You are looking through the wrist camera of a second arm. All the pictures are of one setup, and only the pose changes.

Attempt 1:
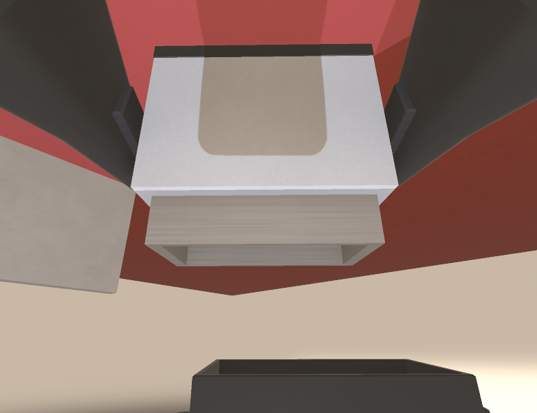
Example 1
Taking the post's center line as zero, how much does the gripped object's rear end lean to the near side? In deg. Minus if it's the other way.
0

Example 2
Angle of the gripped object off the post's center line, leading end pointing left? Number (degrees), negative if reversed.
0

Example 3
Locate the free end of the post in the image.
(264, 256)

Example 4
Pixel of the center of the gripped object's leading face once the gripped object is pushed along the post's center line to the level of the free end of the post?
(313, 261)

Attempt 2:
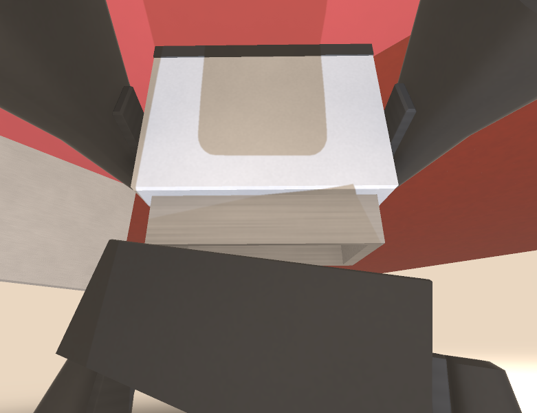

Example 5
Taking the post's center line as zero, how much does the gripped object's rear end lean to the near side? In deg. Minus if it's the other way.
+2

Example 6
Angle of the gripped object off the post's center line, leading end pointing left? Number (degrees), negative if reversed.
-14

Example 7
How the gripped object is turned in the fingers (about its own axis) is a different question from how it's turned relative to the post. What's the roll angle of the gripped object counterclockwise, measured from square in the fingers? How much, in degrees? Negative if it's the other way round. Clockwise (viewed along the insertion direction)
0

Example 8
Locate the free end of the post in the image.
(264, 256)

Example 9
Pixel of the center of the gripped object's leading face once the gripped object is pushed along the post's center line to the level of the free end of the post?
(263, 240)

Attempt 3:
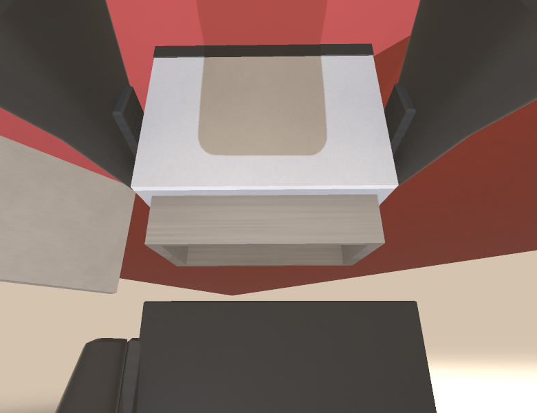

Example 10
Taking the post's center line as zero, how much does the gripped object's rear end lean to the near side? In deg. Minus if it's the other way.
-2

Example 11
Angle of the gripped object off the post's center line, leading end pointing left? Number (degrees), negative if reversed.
0

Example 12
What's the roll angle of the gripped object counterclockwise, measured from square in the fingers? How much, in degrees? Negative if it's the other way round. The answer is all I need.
+20

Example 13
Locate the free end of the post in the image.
(264, 256)

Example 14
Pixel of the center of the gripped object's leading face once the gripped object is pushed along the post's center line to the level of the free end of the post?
(274, 258)

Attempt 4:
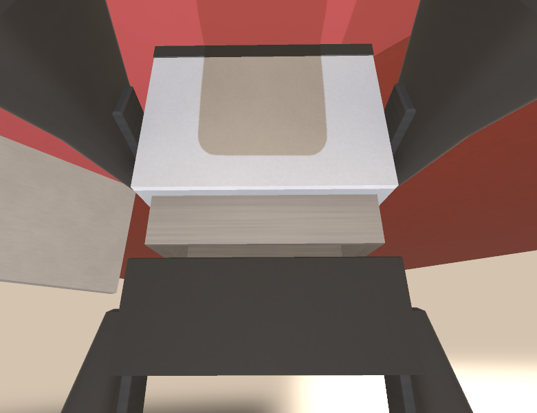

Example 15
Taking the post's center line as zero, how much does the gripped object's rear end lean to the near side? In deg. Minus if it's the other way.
0

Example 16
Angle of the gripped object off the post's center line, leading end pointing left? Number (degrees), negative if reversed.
0

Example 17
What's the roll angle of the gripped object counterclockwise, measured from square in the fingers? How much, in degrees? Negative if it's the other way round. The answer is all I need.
0

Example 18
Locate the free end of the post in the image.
(264, 256)

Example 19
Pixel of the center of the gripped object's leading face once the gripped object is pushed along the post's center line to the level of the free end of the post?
(264, 256)

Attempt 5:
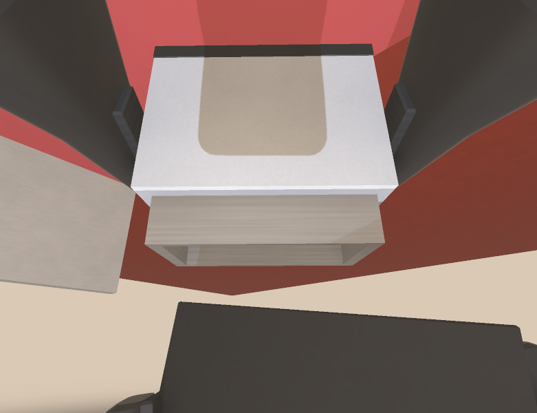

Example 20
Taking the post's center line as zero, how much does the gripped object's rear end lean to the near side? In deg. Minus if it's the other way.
+2

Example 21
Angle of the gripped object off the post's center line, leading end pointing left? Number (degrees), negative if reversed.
-6

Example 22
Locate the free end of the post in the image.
(264, 256)

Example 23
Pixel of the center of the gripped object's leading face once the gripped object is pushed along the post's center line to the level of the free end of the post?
(323, 246)

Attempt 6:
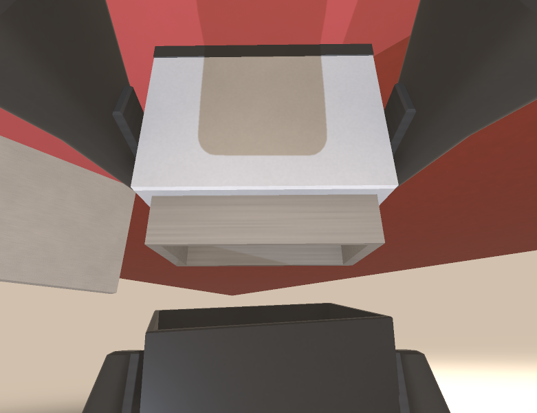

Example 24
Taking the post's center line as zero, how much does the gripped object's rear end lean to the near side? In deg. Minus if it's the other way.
-10

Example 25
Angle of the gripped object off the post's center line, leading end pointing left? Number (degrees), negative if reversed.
0

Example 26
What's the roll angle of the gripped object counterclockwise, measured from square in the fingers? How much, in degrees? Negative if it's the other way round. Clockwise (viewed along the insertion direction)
-17

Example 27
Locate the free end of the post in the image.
(264, 256)

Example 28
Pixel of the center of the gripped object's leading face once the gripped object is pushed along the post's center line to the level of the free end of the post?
(263, 262)

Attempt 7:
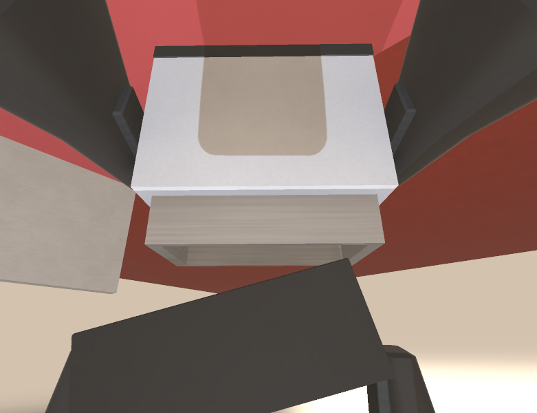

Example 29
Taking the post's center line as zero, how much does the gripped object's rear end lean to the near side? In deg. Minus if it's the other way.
+6

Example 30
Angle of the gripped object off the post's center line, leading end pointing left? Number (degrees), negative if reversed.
+14

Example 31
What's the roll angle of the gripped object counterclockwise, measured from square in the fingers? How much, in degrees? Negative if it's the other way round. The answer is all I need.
+1

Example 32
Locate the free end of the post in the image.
(264, 256)

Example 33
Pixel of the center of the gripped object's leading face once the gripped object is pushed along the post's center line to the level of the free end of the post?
(228, 257)

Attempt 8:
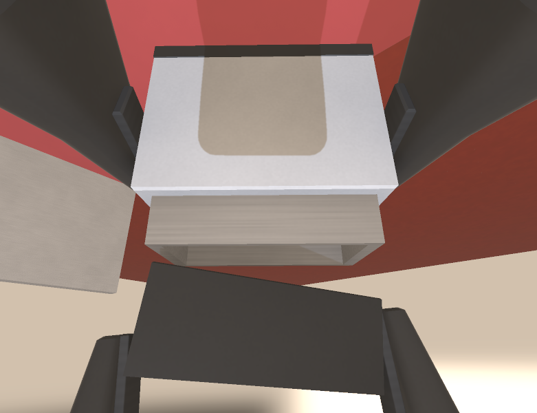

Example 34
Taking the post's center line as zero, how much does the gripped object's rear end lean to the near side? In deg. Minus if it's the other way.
-1

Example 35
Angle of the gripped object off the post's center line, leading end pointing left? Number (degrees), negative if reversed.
-7

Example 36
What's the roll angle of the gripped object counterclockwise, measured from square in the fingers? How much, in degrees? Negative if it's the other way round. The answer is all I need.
-17

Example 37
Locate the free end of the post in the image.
(264, 256)

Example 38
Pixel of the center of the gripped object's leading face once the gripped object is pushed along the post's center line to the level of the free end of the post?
(259, 263)
